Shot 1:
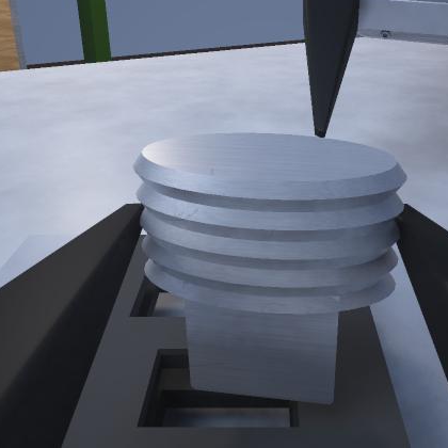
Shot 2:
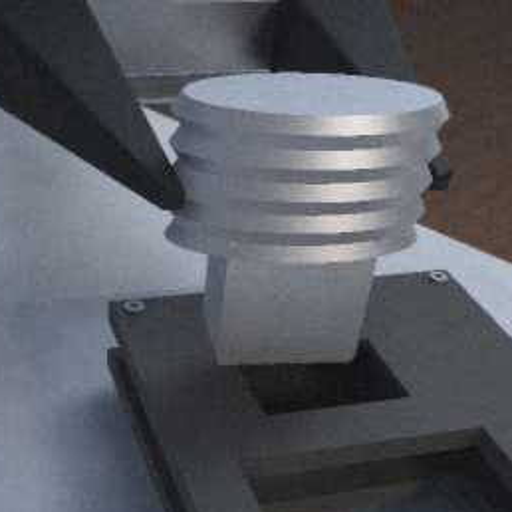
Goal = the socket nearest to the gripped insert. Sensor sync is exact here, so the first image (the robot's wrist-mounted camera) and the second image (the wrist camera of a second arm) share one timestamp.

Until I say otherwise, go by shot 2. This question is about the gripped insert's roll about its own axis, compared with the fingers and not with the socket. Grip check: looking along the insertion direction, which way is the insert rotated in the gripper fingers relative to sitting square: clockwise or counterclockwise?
Clockwise
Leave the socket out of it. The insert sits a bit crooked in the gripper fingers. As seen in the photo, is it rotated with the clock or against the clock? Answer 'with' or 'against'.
with
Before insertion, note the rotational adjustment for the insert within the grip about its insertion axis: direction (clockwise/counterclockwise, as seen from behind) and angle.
Counterclockwise, 8°
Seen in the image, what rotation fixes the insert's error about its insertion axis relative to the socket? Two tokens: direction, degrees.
anticlockwise 8
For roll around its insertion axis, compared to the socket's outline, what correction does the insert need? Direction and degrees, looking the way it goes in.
Counterclockwise 8°
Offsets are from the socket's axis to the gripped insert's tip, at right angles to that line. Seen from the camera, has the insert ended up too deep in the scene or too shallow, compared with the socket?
Too shallow
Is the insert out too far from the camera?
No
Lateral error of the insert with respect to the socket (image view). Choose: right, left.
Left
